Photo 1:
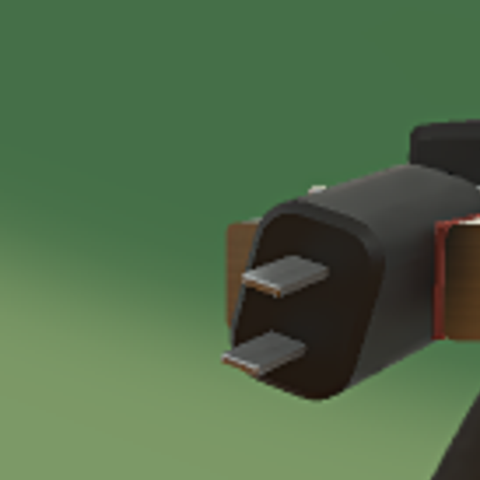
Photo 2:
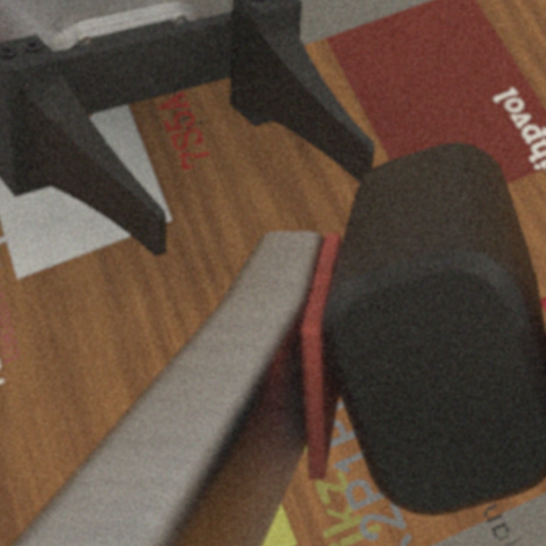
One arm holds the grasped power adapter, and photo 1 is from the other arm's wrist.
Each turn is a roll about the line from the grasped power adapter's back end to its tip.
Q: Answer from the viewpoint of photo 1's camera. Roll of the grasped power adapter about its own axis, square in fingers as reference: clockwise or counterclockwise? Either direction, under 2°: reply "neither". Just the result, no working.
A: Clockwise
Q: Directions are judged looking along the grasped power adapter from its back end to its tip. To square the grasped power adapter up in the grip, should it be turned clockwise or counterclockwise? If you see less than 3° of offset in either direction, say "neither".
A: Clockwise
